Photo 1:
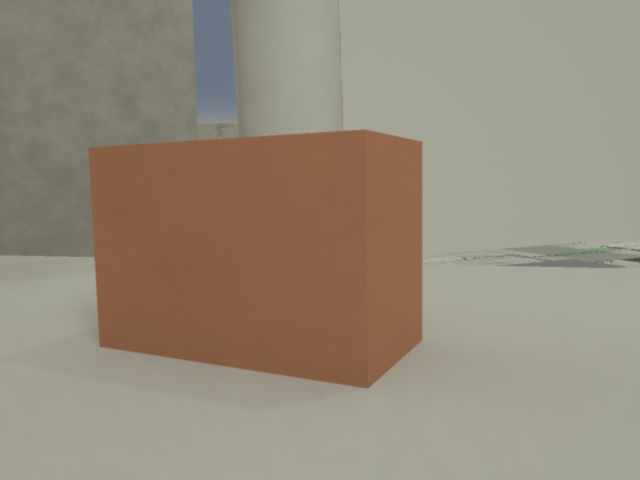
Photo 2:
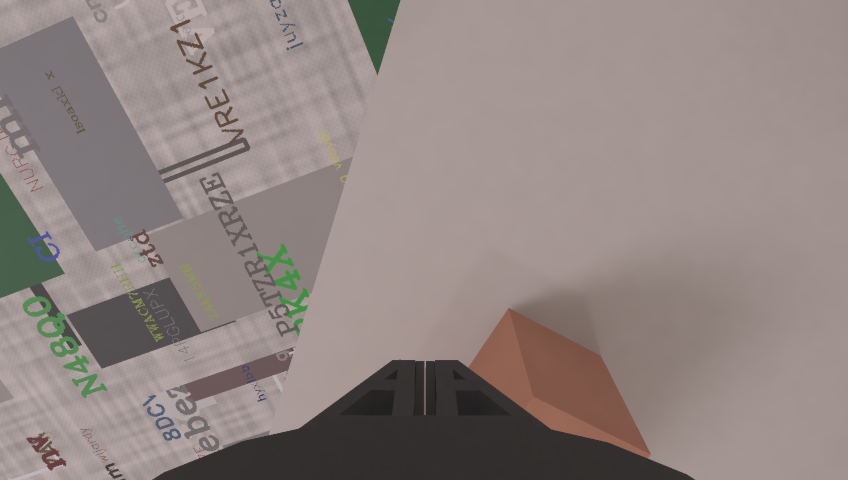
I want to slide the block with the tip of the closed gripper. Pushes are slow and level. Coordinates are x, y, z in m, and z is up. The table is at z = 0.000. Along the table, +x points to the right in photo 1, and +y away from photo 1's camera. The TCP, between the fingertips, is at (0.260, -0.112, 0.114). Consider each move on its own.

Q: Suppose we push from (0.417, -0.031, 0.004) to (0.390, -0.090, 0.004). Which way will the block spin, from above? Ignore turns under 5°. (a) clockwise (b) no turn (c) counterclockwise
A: a

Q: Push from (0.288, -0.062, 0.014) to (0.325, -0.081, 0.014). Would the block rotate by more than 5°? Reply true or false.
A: true

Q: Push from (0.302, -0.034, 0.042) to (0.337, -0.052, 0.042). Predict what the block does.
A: It slides, and turns clockwise by about 5° (seen from above).

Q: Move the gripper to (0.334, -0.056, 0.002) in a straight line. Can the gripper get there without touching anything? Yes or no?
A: No

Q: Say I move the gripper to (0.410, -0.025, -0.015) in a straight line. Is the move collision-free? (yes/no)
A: no

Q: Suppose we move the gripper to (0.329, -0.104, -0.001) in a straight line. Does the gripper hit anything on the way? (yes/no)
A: yes
